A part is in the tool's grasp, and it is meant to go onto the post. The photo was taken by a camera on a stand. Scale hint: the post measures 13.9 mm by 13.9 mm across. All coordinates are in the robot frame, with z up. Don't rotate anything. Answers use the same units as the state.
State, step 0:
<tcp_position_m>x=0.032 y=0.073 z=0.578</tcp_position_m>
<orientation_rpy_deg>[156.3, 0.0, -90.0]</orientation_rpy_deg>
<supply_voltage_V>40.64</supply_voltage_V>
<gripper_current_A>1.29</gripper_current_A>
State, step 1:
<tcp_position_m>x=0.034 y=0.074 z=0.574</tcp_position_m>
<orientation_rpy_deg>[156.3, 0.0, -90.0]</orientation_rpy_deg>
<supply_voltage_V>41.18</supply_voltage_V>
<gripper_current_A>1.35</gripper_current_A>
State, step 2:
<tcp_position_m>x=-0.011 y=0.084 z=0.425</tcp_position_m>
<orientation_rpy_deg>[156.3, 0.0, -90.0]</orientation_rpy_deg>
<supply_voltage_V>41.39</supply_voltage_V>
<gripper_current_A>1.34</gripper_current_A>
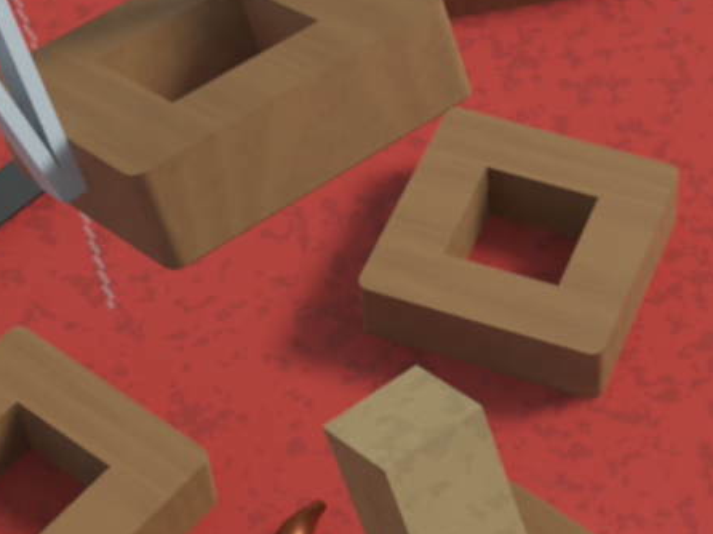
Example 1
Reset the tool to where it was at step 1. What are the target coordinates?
x=0.034 y=0.074 z=0.574

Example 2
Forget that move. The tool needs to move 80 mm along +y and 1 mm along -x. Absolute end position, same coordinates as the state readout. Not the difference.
x=-0.012 y=0.164 z=0.425

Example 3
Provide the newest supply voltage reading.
41.39 V
